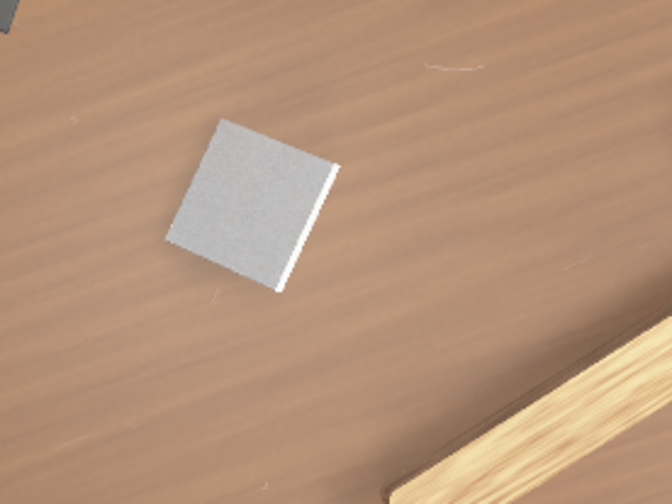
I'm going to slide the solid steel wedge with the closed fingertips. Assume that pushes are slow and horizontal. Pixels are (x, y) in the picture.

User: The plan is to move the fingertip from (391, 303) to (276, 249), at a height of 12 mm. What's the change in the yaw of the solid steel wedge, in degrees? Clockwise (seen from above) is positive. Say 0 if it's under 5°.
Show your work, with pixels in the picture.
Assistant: In the picture, it goes mostly left.
The center of mass is at (264, 210).
The push's line passes below the center of mass.
Pushing left, below the center of mass, turns it clockwise.
Answer: 11
